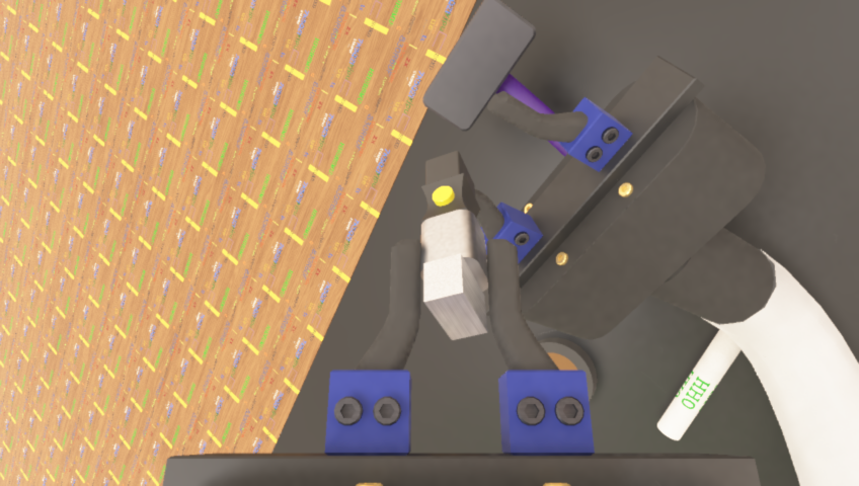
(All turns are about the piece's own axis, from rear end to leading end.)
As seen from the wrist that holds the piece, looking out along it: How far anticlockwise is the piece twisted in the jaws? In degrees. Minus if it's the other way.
23
